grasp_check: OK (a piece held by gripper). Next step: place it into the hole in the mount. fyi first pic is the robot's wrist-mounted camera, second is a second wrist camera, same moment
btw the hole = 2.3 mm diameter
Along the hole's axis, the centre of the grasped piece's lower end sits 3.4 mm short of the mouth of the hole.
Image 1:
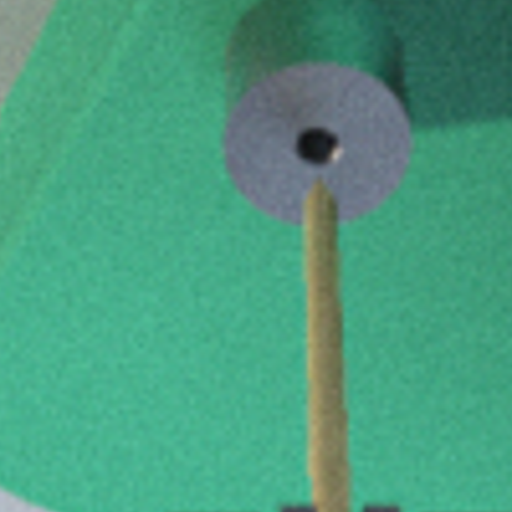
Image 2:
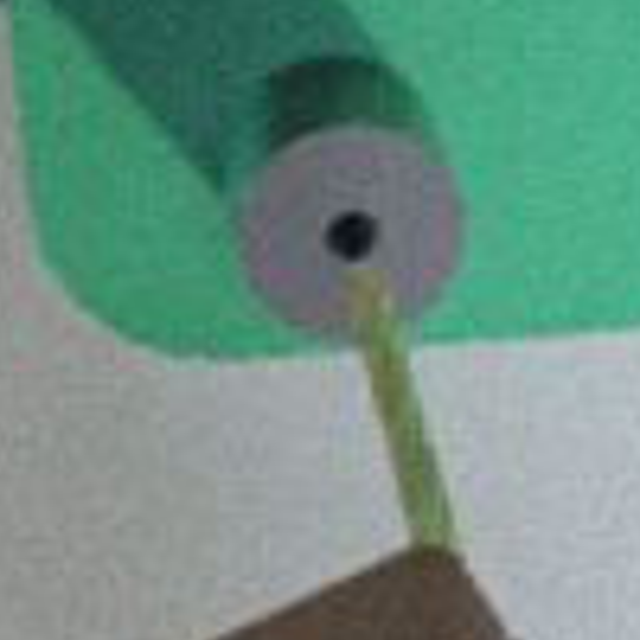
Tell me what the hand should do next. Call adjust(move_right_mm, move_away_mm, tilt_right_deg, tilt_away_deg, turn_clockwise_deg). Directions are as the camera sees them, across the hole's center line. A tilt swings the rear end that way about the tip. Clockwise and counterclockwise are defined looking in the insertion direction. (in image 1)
adjust(0.0, 0.0, 0, 0, 0)
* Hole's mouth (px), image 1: (317, 147)
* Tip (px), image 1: (319, 178)
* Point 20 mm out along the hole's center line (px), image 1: (327, 356)
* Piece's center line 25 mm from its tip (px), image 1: (330, 464)
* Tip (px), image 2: (359, 265)
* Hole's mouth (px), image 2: (352, 236)
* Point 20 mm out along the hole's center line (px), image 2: (405, 433)
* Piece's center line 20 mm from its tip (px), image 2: (417, 475)
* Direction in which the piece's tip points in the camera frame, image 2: [-0.10, -0.51, 0.86]
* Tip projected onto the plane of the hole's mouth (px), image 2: (351, 236)
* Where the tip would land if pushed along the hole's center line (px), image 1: (317, 147)
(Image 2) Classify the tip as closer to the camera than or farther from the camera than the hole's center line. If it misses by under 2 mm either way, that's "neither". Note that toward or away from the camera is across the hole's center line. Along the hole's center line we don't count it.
neither
